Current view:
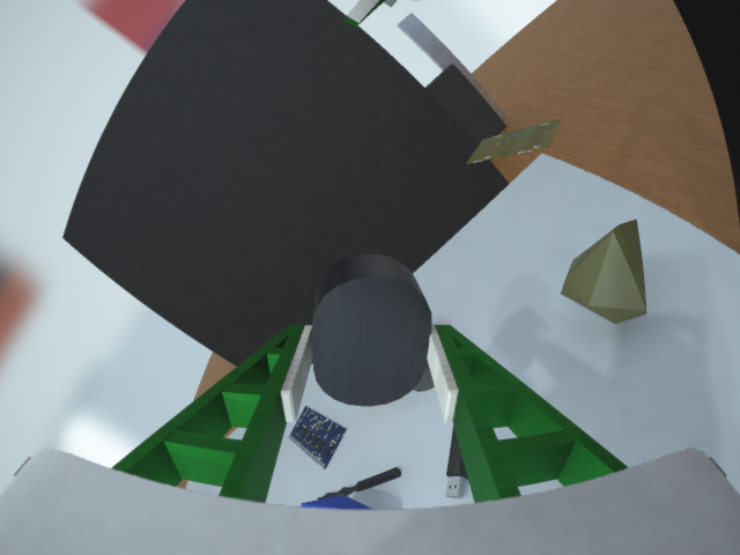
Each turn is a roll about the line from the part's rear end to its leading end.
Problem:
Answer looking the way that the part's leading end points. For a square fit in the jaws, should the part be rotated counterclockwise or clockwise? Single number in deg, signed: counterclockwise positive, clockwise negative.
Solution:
3
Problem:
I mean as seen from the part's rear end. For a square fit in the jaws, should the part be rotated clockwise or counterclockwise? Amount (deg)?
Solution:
Counterclockwise, 3°
